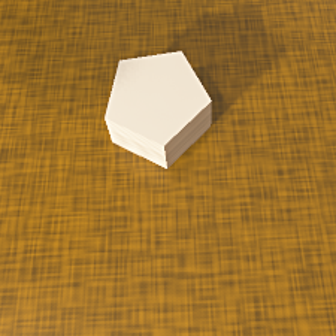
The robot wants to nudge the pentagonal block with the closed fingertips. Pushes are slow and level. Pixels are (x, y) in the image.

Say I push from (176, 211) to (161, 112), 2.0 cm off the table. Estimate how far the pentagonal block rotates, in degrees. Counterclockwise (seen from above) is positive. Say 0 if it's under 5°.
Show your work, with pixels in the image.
In the image, it goes mostly up.
The center of mass is at (158, 107). Projected to the push's height, it's at (157, 103).
The push's line passes through the center of mass.
Pushing up, through the center of mass, slides it with almost no turn.
Answer: 0
